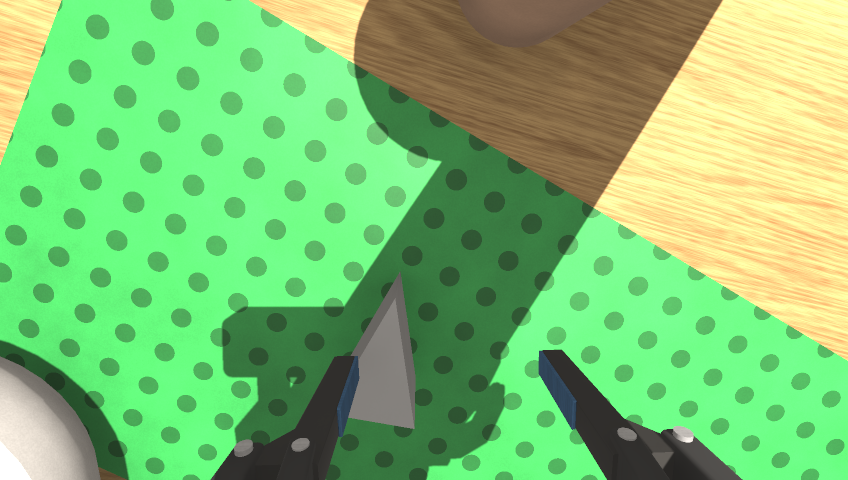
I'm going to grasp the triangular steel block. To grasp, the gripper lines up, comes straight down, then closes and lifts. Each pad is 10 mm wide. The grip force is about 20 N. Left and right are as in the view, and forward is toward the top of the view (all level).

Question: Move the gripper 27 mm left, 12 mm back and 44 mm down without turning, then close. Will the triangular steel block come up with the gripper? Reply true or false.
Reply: true

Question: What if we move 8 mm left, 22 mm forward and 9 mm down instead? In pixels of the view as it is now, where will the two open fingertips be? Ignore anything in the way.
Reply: [341, 308] and [515, 303]

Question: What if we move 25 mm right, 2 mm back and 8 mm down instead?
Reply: [418, 361] and [588, 356]

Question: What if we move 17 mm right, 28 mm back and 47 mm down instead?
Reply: [405, 370] and [539, 366]

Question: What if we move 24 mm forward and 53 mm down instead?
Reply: [372, 274] and [510, 271]

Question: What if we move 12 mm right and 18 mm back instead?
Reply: [388, 407] and [564, 402]

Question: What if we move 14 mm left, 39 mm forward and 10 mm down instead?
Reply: [326, 268] and [503, 263]

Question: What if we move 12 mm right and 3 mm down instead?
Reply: [387, 363] and [563, 358]
